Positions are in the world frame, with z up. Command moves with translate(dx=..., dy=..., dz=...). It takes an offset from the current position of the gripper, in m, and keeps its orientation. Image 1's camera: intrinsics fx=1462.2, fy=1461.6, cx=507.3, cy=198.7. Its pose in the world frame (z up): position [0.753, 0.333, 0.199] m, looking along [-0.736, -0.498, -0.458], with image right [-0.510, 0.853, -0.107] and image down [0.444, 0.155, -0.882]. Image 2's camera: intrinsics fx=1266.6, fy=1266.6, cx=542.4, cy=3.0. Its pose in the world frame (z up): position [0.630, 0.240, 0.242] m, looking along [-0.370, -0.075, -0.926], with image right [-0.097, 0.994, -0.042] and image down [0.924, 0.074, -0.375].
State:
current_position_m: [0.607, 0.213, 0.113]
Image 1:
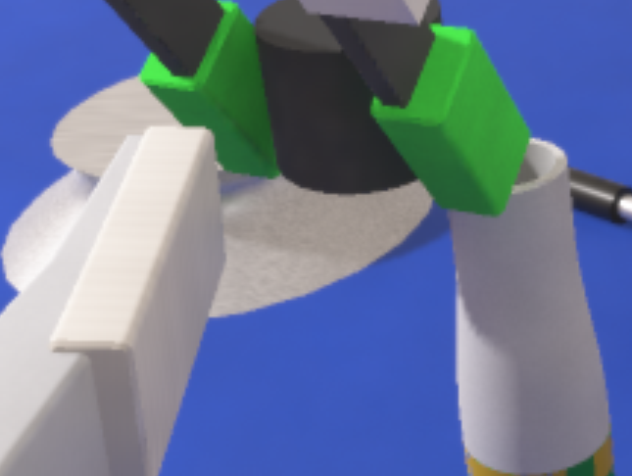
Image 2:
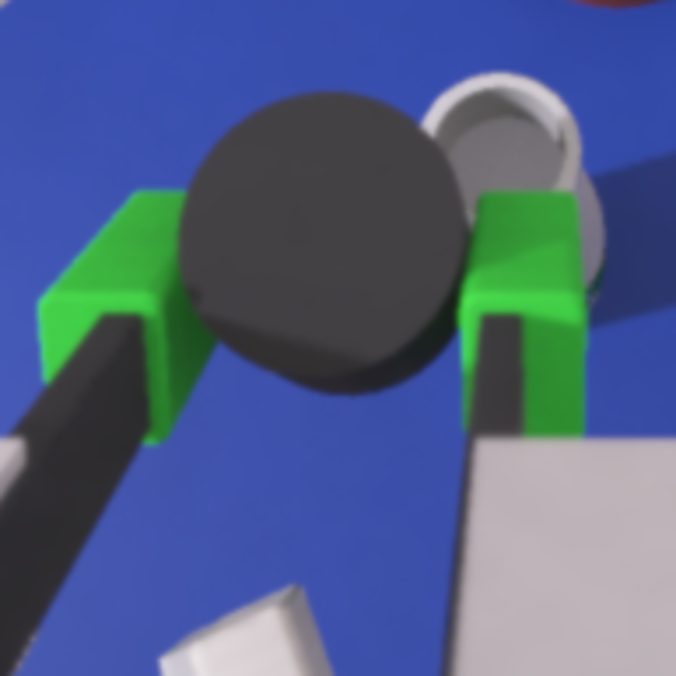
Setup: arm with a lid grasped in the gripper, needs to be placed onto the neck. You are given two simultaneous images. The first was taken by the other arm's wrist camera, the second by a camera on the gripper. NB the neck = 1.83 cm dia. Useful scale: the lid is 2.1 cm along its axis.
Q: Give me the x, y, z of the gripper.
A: [0.607, 0.213, 0.113]
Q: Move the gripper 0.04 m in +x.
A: translate(dx=0.040, dy=0.000, dz=0.000)
